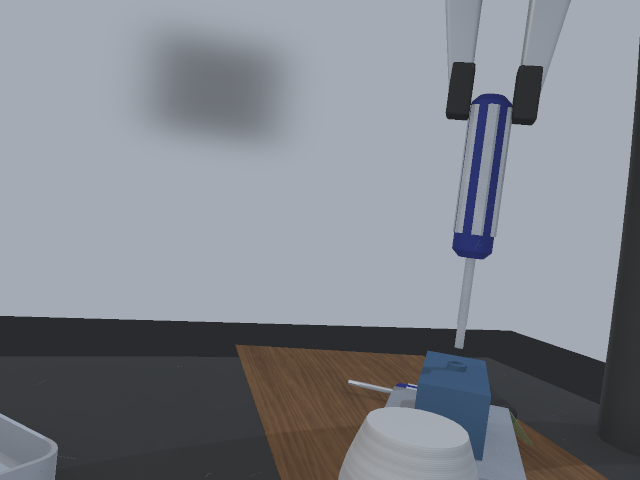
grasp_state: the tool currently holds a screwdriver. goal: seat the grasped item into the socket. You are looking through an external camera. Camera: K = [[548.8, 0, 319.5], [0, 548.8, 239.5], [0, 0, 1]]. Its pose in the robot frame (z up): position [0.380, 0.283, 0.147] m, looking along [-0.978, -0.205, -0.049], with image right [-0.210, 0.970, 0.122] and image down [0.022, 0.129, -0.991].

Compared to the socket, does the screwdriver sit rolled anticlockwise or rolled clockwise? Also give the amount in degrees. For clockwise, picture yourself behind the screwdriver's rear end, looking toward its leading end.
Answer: Can't tell exactly from this view: probably between 27 degrees clockwise and 21 degrees anticlockwise. I'd look again from closer, or from another side.
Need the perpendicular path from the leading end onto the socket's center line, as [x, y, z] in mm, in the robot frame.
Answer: [0.1, 0.3, 0.0]
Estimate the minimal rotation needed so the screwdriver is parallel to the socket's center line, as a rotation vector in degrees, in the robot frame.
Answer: [0, 0, 0]
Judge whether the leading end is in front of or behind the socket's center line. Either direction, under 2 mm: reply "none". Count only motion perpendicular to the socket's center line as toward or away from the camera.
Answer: none
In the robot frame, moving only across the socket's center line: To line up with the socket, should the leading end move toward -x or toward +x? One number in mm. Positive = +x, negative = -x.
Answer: 0.1
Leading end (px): x=458, y=347
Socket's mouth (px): x=457, y=363
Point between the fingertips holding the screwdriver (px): x=489, y=119
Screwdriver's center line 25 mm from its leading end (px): x=466, y=290
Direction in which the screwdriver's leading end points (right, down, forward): [-0.12, 0.99, 0.05]
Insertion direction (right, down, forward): [-0.12, 0.99, 0.05]
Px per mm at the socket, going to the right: 2.4
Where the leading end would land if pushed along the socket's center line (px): x=456, y=362
